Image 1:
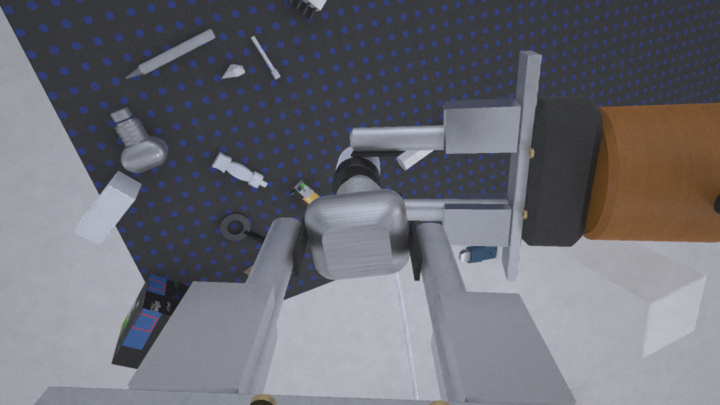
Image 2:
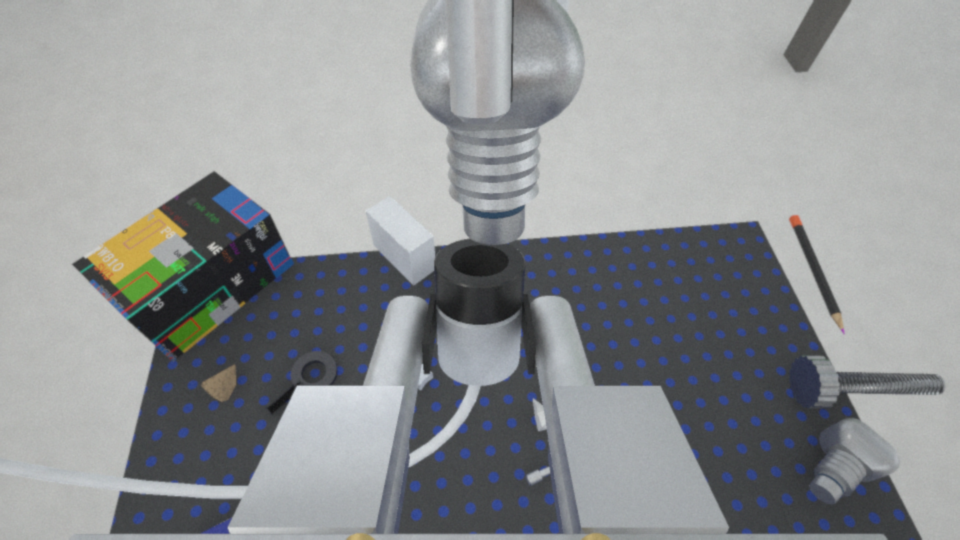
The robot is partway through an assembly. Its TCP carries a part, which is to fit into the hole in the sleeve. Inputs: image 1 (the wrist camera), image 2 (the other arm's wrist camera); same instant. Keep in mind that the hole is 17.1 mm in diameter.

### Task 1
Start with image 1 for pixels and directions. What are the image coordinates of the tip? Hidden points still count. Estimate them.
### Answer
x=360, y=189
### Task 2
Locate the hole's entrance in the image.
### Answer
x=356, y=188
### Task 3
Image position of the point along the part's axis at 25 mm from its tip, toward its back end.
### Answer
x=359, y=211
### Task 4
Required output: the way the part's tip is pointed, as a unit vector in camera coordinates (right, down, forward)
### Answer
[0.02, -0.44, 0.90]
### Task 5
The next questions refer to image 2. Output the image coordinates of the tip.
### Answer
x=494, y=229
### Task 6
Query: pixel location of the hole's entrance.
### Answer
x=479, y=260
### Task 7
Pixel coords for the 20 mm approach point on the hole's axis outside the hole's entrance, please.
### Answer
x=480, y=198
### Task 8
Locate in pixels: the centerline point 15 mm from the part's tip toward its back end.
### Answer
x=493, y=179
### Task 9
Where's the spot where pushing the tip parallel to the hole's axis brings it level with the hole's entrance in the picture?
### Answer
x=493, y=265
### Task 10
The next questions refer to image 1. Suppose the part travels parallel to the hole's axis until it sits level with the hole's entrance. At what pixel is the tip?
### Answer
x=361, y=181
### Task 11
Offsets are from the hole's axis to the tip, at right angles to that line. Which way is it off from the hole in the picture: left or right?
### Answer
Right
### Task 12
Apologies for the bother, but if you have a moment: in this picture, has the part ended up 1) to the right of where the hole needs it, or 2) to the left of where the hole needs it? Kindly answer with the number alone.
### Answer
1
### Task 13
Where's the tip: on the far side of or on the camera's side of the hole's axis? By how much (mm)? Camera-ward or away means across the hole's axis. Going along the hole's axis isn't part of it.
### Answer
4.3 mm to the camera's side
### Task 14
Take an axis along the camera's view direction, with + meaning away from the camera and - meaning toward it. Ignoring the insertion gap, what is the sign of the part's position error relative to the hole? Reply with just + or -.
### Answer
-
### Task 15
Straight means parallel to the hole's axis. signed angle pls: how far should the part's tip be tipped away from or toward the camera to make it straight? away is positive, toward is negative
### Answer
+2°
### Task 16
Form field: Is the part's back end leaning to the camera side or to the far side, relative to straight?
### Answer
The back end leans 2° to the far side.
